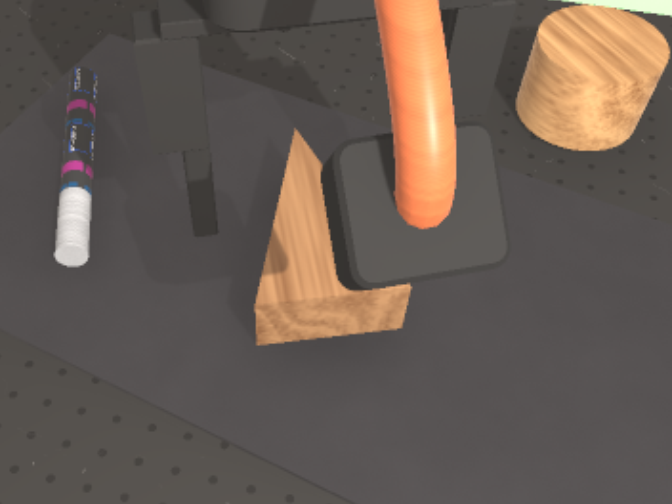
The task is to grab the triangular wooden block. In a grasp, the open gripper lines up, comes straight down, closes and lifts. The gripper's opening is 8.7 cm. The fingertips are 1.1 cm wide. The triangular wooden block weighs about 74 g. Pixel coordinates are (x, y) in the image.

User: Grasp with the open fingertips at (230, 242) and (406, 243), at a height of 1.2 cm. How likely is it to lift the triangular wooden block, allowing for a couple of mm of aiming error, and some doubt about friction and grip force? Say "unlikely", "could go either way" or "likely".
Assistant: likely
